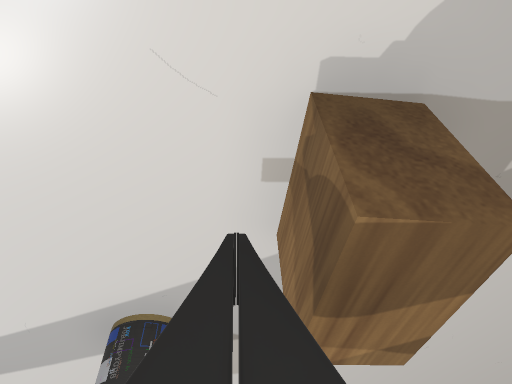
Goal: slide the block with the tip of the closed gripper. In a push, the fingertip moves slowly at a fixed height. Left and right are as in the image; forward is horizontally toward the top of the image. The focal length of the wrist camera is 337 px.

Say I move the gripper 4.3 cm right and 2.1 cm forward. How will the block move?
It slides, and turns clockwise by about 25° (seen from above).
